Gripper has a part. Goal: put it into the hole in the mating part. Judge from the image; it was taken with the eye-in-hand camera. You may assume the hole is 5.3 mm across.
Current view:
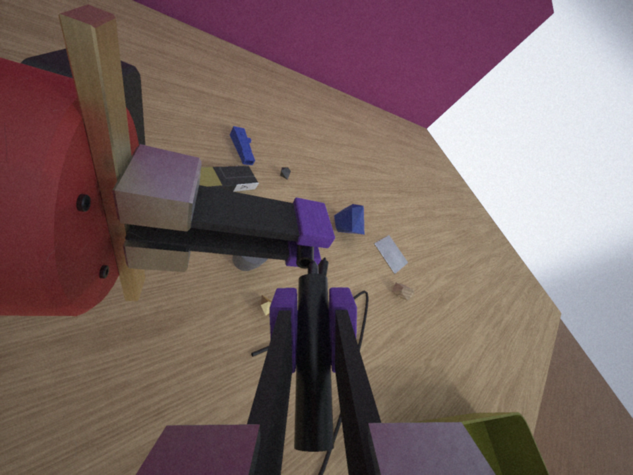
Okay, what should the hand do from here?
Tilt the part's rear end 14° toward the camera, pivoting on its tip. Move the part 3 mm left and 2 mm away from the camera. Then slide it straight in.
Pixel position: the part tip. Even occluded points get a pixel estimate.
[313, 261]
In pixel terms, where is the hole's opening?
[305, 263]
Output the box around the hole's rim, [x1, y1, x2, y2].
[299, 259, 311, 266]
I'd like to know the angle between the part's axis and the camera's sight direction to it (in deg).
65°
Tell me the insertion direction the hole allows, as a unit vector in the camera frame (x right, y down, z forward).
[-0.01, -0.70, 0.71]
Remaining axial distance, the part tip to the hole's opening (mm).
1 mm
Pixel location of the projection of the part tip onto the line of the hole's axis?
[305, 265]
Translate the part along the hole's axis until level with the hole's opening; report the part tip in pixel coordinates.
[312, 259]
